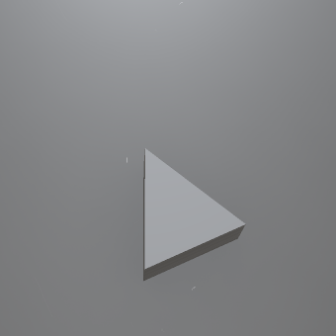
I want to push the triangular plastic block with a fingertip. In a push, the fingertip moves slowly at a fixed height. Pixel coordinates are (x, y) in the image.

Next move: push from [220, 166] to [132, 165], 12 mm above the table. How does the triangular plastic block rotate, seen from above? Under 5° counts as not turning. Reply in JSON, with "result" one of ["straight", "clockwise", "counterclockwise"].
{"result": "counterclockwise"}
